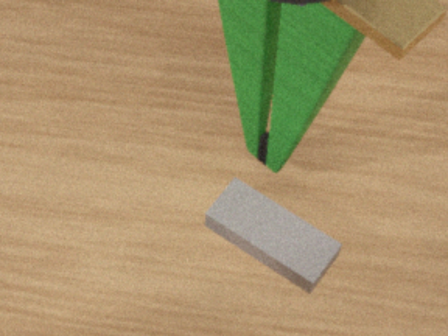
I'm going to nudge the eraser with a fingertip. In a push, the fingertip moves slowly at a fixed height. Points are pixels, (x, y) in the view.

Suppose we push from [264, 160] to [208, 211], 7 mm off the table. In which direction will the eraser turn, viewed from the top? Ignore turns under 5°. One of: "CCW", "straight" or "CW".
CCW
